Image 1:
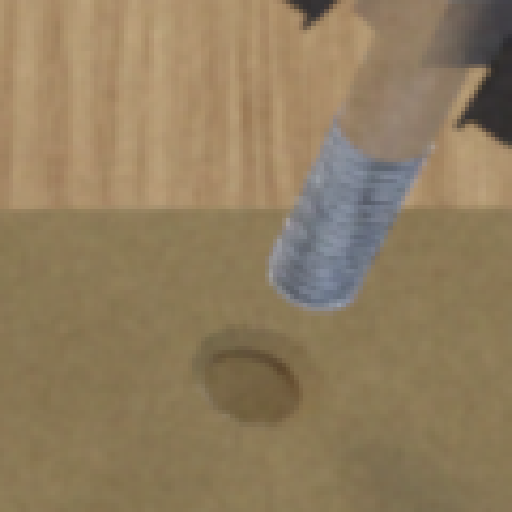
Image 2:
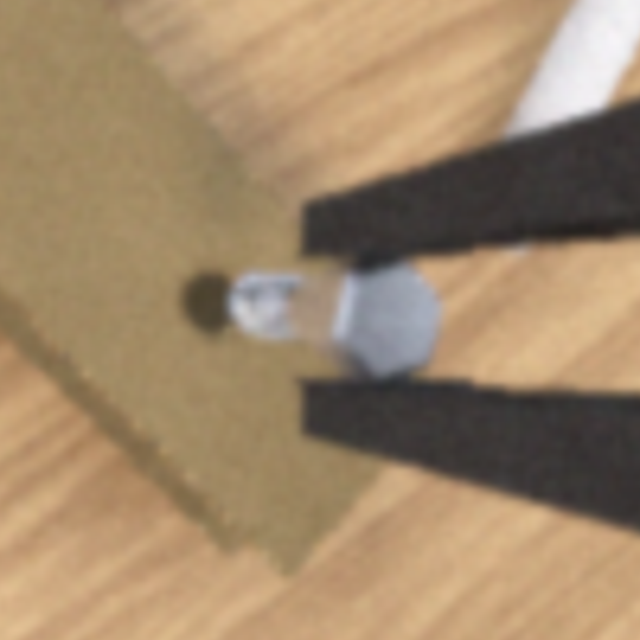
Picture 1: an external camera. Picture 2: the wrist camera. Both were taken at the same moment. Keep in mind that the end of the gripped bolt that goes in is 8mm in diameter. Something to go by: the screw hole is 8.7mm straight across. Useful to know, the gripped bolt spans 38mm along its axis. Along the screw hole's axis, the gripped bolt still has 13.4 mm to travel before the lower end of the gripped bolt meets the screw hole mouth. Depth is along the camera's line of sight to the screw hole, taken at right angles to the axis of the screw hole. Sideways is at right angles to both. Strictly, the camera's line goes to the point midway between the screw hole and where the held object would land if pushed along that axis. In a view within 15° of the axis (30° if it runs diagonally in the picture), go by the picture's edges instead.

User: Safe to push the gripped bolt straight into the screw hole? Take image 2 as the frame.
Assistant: Yes. It's lined up and straight, so slide it straight in.
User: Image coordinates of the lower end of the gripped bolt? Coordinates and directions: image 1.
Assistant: [311, 278]
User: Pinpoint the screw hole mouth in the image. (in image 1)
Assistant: [257, 376]
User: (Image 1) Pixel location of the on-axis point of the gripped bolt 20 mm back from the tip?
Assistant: [395, 108]
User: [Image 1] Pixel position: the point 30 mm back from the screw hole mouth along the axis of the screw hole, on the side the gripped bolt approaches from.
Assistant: [383, 143]
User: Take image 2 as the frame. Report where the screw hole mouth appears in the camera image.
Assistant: [217, 302]
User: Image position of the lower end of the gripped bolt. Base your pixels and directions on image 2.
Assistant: [256, 303]
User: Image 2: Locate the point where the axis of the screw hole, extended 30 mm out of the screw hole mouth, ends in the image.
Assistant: [312, 306]
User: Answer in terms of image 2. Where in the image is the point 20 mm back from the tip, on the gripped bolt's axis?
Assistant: [322, 311]
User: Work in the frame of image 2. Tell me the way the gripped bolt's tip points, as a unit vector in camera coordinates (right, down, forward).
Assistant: [-0.46, -0.06, 0.89]
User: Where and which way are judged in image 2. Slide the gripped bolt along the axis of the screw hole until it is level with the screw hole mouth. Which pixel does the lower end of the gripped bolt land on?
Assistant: [217, 301]
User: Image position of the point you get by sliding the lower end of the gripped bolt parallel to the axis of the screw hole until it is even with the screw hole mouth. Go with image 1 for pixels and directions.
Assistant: [258, 377]
